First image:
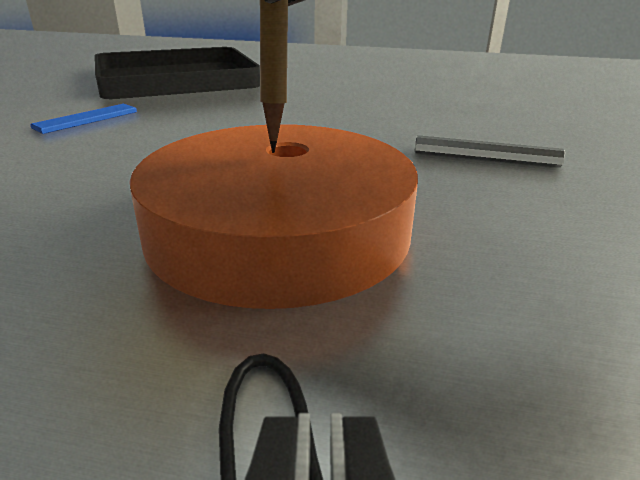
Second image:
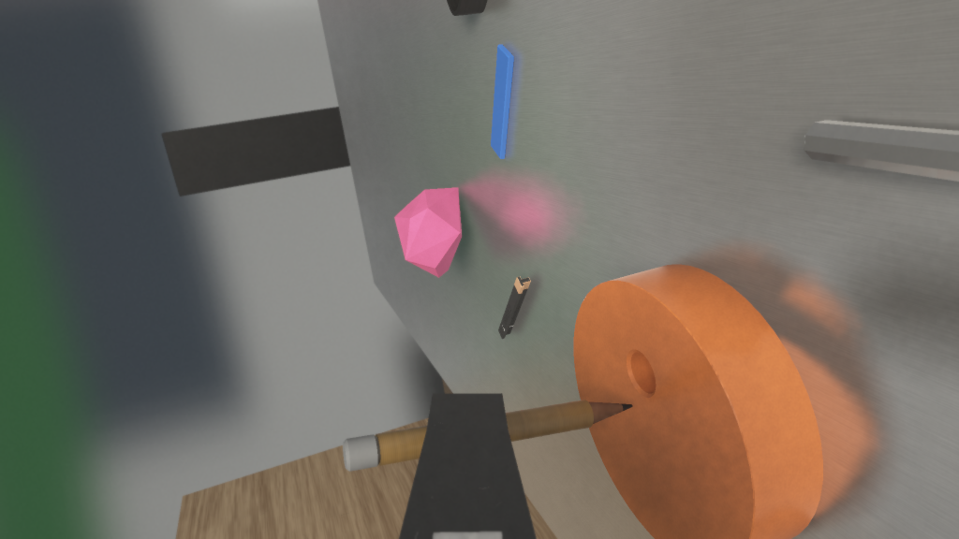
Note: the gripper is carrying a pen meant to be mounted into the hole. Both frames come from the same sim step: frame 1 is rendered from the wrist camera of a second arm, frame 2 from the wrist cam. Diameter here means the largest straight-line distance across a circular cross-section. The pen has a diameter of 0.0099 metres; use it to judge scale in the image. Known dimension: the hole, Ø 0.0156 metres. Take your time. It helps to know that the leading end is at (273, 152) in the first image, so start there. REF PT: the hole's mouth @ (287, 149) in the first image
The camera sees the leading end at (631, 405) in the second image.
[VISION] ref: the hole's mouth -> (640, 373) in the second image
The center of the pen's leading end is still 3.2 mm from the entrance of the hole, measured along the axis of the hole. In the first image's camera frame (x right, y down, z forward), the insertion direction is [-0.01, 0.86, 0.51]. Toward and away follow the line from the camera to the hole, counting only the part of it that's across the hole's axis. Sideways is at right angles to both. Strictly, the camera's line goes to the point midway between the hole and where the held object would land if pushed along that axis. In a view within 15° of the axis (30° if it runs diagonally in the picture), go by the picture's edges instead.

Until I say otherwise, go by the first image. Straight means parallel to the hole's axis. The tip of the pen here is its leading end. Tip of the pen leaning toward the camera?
Yes

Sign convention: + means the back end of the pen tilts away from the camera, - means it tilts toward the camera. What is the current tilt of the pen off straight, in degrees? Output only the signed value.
+9.1

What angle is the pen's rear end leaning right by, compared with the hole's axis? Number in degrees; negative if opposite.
2.2

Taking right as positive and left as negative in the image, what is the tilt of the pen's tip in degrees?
-2.2°

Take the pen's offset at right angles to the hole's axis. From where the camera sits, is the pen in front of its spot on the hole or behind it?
in front

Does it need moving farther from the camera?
Yes.

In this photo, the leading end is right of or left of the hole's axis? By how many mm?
Left, 5.7 mm

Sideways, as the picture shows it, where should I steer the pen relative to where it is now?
Further right
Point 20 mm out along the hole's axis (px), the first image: (286, 100)
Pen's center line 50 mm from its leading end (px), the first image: (273, 10)
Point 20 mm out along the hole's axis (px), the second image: (592, 389)
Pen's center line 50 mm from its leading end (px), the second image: (506, 427)
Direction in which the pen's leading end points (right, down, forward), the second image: [0.94, -0.07, 0.34]
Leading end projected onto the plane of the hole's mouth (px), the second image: (639, 403)
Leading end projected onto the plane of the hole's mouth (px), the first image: (273, 160)

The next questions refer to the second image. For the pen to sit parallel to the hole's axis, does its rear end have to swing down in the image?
Yes
